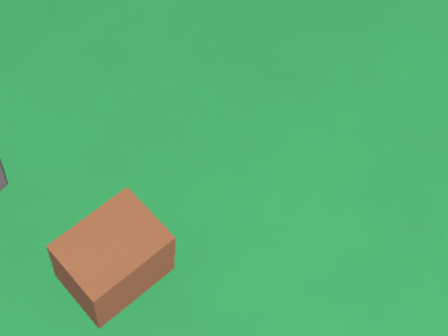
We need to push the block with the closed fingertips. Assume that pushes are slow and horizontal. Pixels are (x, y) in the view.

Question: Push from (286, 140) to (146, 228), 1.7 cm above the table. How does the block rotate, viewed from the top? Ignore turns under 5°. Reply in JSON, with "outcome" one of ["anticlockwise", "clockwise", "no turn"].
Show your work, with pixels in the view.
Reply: In the view, it goes mostly left.
The center of mass is at (113, 257). Projected to the push's height, it's at (112, 249).
The push's line passes through the center of mass.
Pushing left, through the center of mass, slides it with almost no turn.
Answer: {"outcome": "no turn"}
